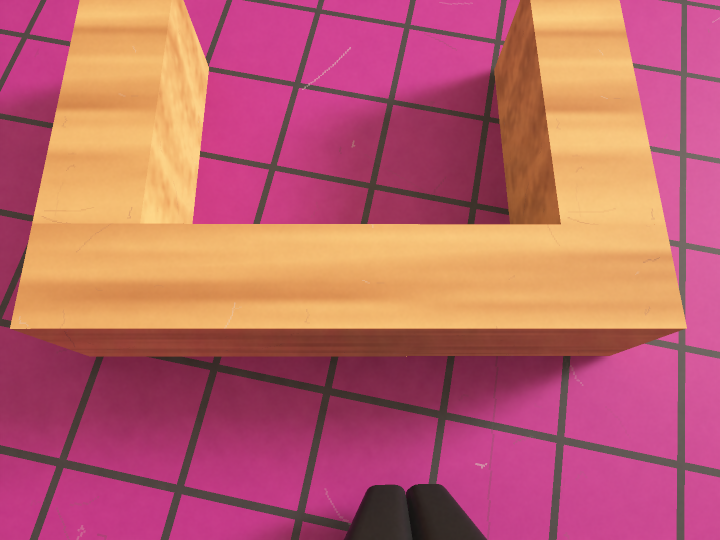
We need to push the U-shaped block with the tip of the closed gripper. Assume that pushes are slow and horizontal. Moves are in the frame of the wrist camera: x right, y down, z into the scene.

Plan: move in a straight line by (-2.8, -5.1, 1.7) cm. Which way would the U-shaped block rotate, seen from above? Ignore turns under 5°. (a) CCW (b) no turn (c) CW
c
